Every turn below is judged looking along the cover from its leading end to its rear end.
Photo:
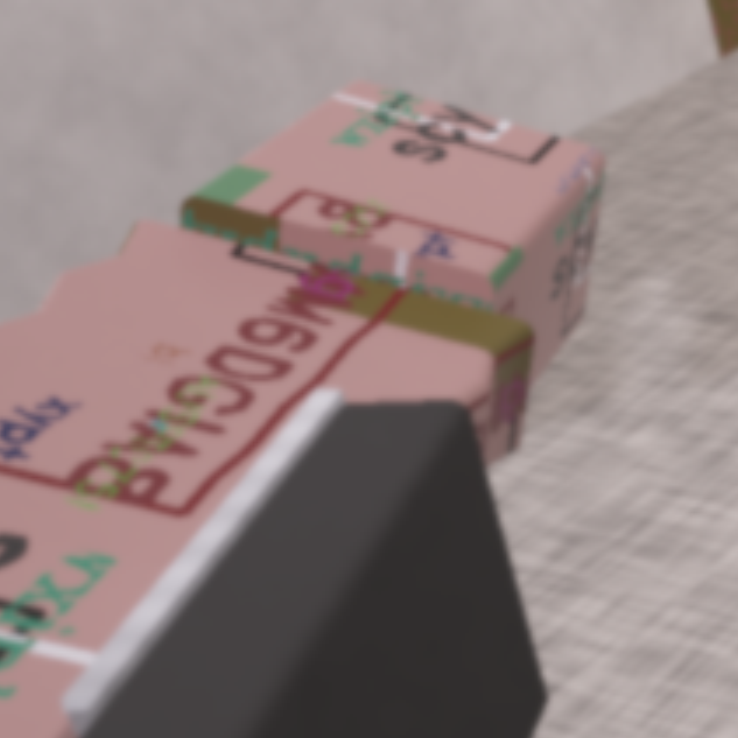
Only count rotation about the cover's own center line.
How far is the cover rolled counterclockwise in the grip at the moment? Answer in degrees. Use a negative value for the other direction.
18
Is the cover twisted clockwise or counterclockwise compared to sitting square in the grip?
Counterclockwise
